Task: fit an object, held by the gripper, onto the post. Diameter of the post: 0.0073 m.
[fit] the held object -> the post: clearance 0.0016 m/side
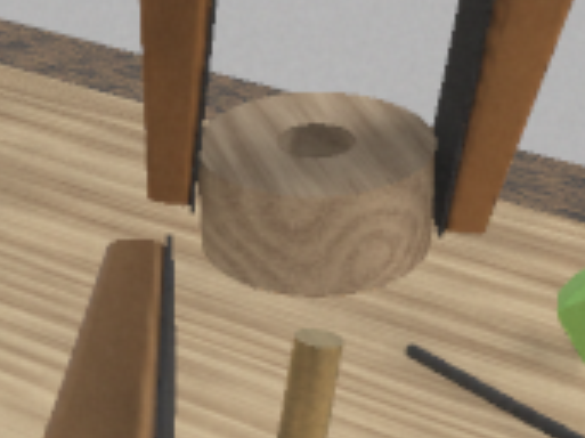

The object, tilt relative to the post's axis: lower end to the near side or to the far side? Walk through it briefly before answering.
If it were straight, the object would be seen about 73° from end-on
It's seen about 60° from end-on
Its rear end leans 73 - 60 = 13° to the near side, so its lower end points to the far side
Answer: far side
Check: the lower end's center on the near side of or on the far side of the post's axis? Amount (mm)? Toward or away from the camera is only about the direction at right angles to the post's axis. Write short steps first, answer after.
Lower end at (316, 237), post at (319, 338)
Gap along the axis ≈ 15.2 mm
Pushed straight on, it lands at (299, 339)
Its miss has a component of 4.6 px to the near side
Scale that way ≈ 2.48 px/mm
Offset = 4.6 / 2.48 = 1.9 mm
Answer: near side, 1.9 mm
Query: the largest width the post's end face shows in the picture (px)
51 px
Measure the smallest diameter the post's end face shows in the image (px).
18 px
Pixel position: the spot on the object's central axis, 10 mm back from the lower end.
(315, 172)
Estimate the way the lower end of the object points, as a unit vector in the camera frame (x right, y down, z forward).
[0.04, 0.84, 0.54]
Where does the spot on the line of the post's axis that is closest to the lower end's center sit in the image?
(336, 237)
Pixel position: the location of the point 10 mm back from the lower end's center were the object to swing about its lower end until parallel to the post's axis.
(327, 167)
